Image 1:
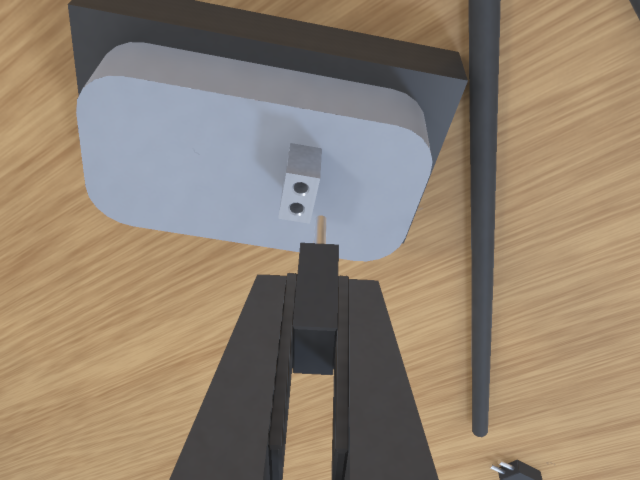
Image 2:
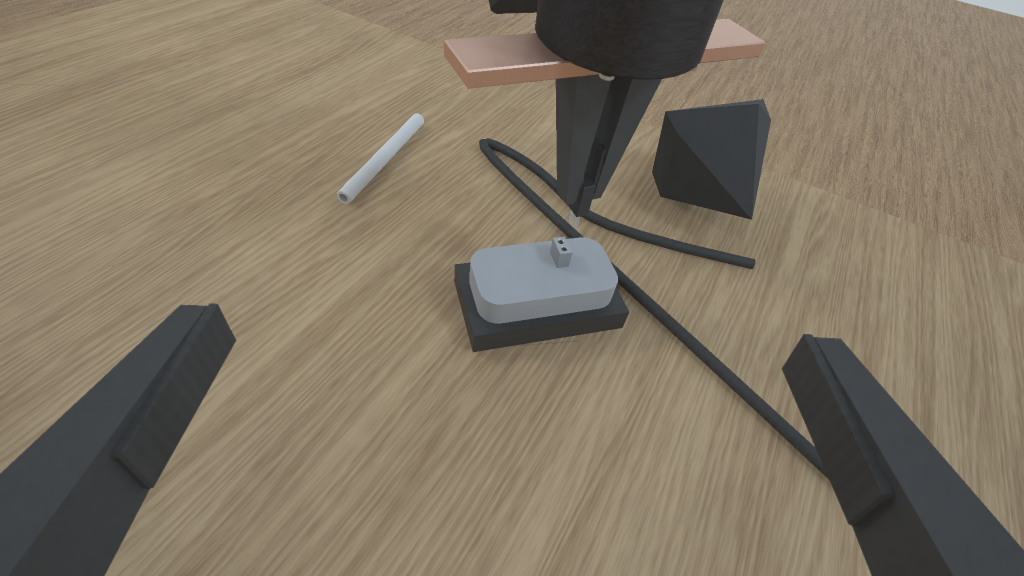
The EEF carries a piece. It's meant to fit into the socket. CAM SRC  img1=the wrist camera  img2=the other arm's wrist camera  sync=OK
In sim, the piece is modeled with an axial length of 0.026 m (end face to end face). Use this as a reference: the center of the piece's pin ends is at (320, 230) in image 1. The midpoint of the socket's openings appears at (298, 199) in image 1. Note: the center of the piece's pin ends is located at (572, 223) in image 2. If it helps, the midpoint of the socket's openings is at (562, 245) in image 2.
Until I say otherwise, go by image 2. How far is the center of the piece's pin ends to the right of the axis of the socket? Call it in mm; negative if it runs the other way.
2

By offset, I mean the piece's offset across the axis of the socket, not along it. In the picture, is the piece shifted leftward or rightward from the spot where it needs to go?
It's shifted rightward.

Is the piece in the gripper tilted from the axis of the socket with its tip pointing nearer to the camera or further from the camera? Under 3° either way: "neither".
neither

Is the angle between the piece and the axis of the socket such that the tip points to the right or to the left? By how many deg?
0°

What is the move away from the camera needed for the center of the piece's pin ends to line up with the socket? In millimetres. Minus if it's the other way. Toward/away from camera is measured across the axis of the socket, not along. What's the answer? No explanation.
-5

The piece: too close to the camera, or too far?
Too far

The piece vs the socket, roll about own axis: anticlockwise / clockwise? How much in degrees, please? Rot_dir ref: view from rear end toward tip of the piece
Anticlockwise, 8°

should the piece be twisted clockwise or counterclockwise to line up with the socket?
clockwise
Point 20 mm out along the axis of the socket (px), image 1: (290, 275)
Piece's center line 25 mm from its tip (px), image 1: (314, 348)
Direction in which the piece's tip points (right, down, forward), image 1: [0.04, -0.68, 0.73]
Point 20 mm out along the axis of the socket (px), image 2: (570, 213)
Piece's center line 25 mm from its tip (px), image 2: (583, 180)
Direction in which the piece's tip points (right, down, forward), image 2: [-0.10, 0.66, 0.74]
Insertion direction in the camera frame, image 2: [-0.10, 0.66, 0.74]
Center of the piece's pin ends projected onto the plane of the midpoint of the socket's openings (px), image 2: (568, 240)
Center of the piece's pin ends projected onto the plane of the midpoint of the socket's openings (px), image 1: (322, 191)
